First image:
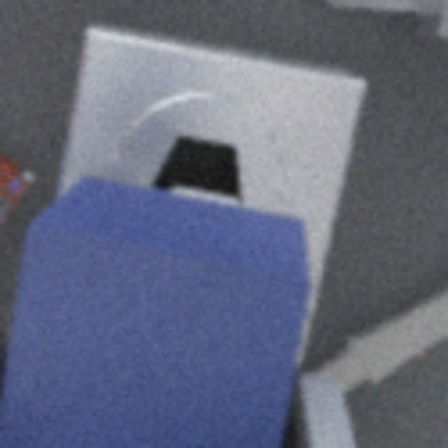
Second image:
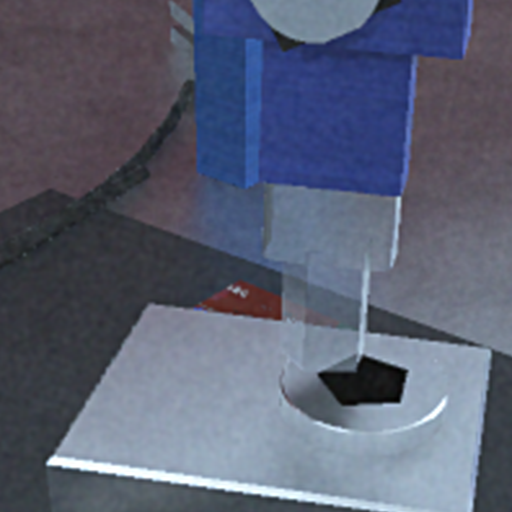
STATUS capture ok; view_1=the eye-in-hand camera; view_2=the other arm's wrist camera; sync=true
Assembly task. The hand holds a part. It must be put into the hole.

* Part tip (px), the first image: (204, 228)
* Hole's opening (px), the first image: (199, 179)
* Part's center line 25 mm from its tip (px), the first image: (192, 266)
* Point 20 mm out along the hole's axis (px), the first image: (207, 203)
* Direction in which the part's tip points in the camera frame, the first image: [0.15, -0.15, 0.98]
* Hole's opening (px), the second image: (365, 380)
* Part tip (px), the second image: (324, 355)
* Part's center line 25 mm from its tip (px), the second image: (330, 246)
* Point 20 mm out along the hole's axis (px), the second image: (370, 302)
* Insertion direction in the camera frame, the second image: [-0.08, 0.85, 0.52]
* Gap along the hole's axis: 6.6 mm
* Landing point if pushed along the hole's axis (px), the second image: (323, 381)
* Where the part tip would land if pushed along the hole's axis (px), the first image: (201, 219)
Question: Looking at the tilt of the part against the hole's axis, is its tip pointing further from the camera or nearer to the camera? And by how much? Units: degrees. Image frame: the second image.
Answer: 9 degrees nearer
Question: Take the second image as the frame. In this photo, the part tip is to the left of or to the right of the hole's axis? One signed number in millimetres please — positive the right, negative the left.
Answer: -9.1
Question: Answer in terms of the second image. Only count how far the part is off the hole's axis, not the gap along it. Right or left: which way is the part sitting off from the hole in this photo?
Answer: left
